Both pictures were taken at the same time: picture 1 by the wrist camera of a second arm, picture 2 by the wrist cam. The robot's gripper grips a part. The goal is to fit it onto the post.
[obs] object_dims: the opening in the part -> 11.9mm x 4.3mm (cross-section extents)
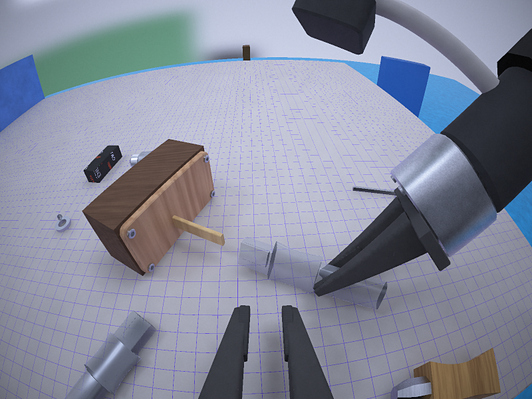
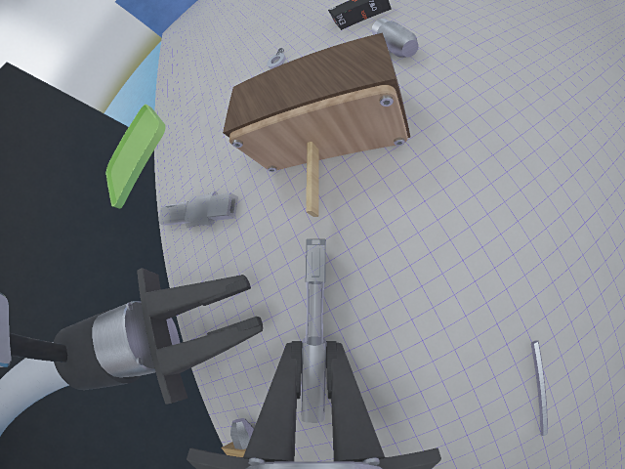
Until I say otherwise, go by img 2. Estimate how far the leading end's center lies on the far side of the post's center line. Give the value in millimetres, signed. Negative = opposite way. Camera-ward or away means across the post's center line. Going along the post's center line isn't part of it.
4

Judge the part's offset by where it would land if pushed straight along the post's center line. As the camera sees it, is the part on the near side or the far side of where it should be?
the far side

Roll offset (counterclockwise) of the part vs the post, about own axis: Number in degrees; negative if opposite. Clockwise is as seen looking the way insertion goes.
-25

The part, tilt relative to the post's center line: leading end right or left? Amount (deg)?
right, 1 degree

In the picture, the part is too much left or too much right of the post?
Too much right

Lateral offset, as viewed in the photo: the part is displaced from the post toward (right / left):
Right

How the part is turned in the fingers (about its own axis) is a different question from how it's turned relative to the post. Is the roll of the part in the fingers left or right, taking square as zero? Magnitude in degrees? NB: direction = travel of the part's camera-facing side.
0 degrees
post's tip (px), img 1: (222, 240)
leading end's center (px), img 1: (242, 250)
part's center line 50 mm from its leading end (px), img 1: (312, 274)
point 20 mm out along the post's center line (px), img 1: (248, 249)
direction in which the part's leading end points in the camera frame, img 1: [-0.91, -0.27, 0.31]
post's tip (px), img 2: (312, 214)
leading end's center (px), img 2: (316, 242)
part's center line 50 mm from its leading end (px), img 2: (314, 335)
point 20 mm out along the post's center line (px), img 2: (312, 250)
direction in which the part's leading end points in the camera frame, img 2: [0.02, -0.97, 0.25]
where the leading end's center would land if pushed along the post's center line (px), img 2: (316, 216)
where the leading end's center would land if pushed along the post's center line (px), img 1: (223, 243)
